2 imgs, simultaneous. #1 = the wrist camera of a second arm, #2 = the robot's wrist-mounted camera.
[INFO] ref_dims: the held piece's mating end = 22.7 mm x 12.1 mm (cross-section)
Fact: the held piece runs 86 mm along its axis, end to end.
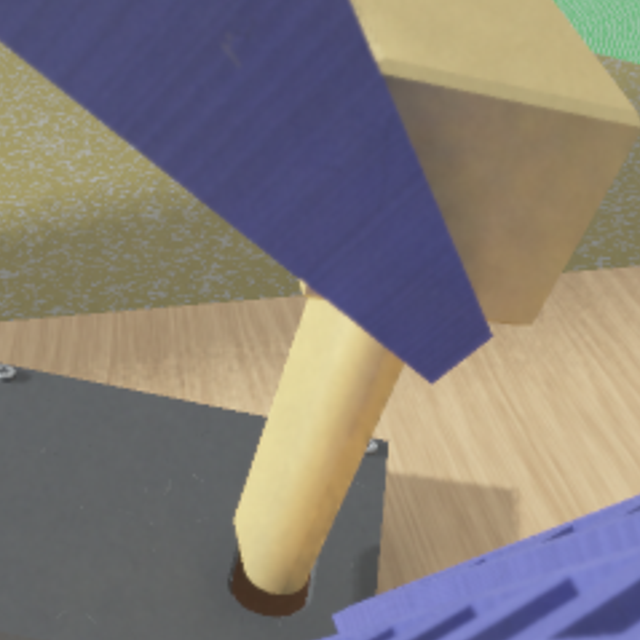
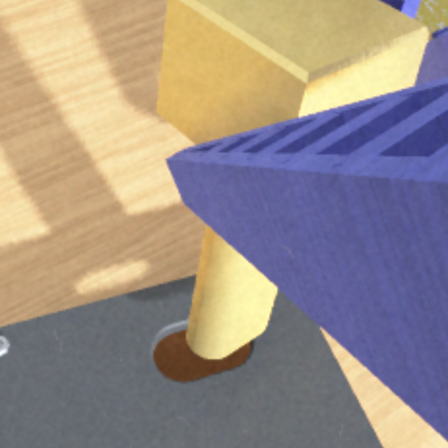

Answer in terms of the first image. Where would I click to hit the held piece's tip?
(270, 547)
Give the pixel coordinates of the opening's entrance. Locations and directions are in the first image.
(273, 569)
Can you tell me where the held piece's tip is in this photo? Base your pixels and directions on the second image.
(227, 327)
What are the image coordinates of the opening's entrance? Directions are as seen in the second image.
(203, 345)
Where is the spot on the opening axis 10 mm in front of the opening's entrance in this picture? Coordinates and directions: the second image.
(206, 326)
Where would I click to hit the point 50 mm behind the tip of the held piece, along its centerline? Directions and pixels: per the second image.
(264, 171)
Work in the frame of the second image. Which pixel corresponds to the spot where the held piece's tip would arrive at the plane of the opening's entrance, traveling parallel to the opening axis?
(223, 345)
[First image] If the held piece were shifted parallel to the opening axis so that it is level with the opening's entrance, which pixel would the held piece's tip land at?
(263, 584)
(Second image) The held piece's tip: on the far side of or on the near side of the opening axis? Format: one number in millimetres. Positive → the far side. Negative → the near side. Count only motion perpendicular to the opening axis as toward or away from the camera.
1
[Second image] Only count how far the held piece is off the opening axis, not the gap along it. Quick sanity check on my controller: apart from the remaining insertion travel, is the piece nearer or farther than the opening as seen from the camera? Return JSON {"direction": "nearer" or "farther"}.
{"direction": "farther"}
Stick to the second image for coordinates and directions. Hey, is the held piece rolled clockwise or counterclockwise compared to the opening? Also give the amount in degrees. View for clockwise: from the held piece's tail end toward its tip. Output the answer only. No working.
counterclockwise, 19.1°
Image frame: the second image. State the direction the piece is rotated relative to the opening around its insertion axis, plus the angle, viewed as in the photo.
counterclockwise, 19.1°
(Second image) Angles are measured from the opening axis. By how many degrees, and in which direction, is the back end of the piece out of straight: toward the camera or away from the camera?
8.9°, away from the camera
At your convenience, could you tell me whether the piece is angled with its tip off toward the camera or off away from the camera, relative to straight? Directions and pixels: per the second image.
Toward
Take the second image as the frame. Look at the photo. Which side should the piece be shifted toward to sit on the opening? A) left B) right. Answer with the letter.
A
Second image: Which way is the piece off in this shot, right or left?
It's off to the right.
